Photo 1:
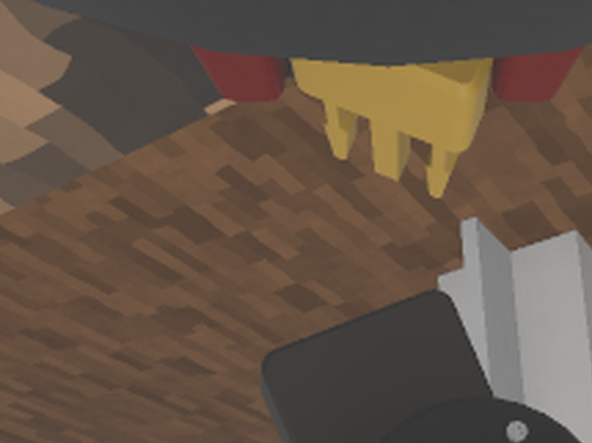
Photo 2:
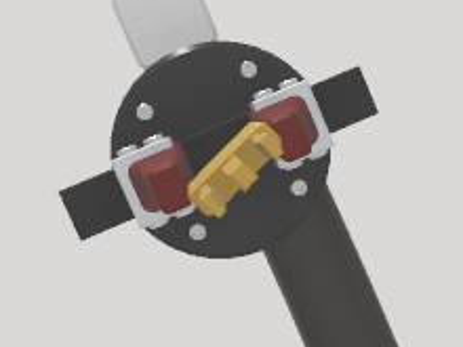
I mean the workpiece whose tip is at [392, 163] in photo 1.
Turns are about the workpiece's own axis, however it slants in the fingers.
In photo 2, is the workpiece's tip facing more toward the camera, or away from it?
Toward
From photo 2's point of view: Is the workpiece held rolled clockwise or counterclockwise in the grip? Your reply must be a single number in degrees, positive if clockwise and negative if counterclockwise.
-22
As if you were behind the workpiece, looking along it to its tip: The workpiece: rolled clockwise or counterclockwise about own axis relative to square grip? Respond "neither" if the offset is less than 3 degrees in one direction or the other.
Clockwise
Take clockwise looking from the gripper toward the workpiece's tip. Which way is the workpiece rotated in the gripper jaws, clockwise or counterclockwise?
Clockwise
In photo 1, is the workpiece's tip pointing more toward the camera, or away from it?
Away
